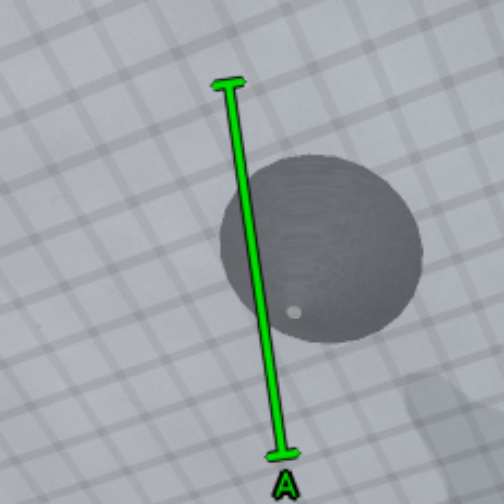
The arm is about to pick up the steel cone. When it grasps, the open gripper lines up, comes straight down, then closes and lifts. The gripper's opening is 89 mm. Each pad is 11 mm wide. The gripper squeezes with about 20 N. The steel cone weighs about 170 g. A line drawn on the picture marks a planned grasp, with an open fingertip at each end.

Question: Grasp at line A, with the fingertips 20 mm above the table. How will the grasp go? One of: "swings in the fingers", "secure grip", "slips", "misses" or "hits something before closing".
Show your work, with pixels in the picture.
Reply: Open fingertips: [228, 83] and [282, 455]
Way in: clear.
The fingers overlap it by 7 mm from their tips.
They meet a corner or a slope.
That's too steep for friction to hold.
Answer: slips
